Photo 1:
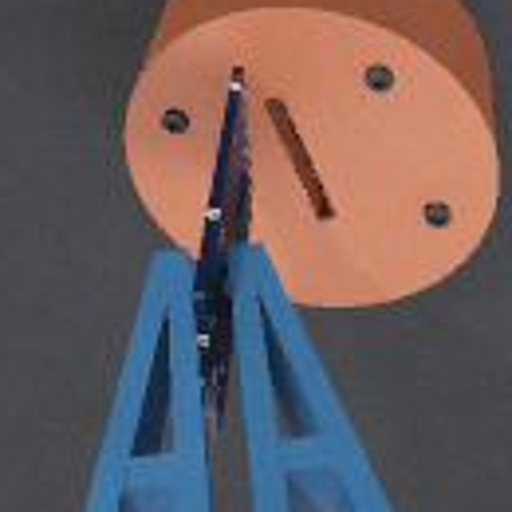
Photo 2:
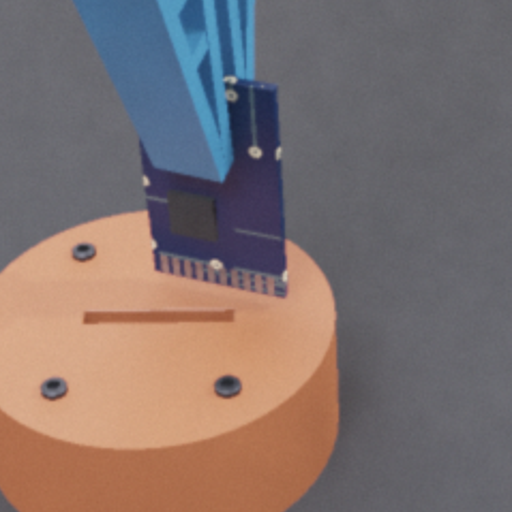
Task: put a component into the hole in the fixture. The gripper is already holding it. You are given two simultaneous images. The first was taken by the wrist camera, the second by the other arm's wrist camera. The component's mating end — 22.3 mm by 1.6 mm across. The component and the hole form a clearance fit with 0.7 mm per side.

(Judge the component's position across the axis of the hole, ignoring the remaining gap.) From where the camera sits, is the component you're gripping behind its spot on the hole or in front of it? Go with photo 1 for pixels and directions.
In front
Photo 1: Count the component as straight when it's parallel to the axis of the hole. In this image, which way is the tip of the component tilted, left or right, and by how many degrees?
Left, 3 degrees
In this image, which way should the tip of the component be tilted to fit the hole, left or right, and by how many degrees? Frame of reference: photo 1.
Right, 3 degrees
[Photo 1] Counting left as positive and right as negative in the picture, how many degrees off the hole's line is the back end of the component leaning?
-3°
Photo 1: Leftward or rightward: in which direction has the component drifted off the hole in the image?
Leftward
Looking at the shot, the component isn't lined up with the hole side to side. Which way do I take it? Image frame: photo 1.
Right
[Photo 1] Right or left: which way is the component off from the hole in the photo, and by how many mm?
Left, 9.3 mm
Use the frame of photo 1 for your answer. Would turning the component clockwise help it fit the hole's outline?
No.
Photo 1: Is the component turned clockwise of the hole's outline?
Yes.
